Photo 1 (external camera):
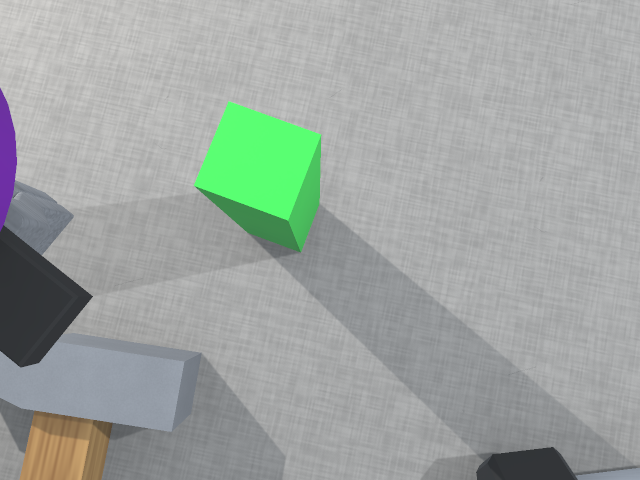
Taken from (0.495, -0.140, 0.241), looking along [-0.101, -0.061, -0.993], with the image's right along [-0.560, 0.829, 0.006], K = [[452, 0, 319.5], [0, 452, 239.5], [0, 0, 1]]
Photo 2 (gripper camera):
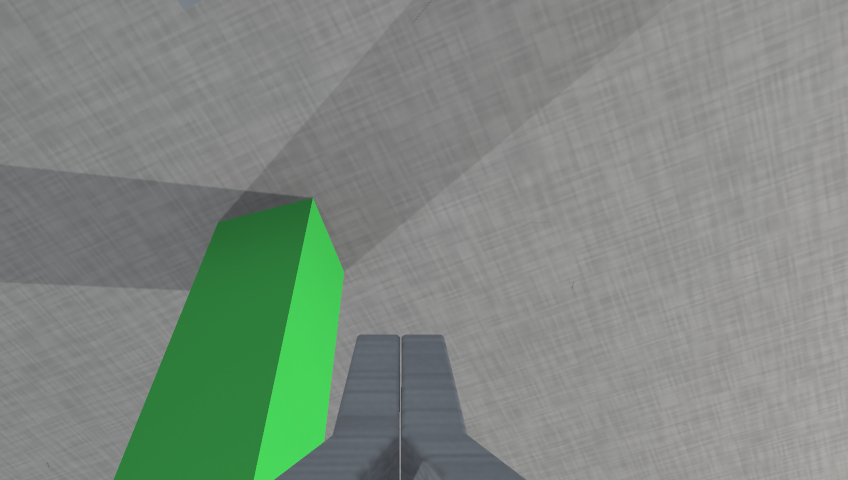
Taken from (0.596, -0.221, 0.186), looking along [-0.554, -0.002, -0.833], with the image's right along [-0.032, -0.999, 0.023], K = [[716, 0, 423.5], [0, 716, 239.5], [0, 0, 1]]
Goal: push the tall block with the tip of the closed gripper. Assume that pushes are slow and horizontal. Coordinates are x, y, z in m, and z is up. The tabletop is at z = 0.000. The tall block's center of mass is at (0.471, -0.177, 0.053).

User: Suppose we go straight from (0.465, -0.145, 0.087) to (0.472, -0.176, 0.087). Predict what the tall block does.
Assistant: It starts to tip over.
